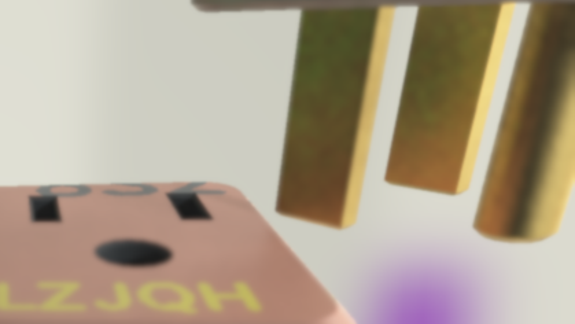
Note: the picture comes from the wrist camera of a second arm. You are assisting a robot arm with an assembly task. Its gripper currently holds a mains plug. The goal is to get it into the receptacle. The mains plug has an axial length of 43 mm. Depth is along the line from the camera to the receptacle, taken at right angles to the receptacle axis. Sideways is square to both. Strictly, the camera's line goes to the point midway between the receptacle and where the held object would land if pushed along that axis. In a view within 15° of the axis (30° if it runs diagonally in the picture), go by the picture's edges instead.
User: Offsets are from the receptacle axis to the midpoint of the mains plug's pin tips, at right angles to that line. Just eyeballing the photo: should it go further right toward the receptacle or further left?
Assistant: It should go further left.
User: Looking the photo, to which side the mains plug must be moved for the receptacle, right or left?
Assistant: Left
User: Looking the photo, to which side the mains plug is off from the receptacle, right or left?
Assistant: Right
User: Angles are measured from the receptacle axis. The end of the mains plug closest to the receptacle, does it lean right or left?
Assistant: It leans right.
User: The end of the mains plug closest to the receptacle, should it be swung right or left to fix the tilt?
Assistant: It should be swung left.
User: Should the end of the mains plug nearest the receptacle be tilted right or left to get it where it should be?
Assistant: left
